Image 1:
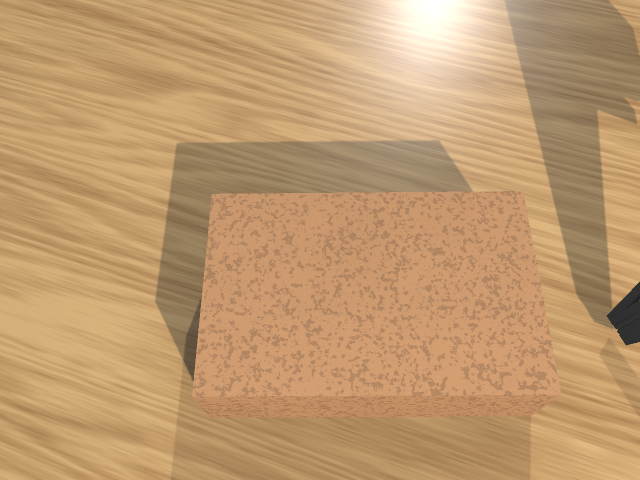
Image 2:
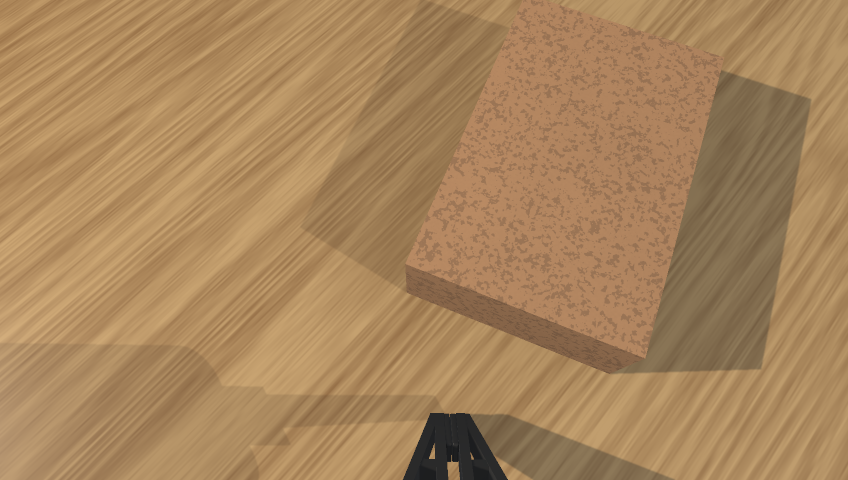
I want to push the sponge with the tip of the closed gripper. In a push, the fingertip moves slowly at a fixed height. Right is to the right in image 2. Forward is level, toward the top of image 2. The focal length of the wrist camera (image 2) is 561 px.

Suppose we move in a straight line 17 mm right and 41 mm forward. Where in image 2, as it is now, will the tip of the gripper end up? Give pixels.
(499, 289)

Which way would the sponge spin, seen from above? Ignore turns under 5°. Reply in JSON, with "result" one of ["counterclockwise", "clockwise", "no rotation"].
{"result": "no rotation"}

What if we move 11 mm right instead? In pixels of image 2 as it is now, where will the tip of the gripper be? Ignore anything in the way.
(485, 422)
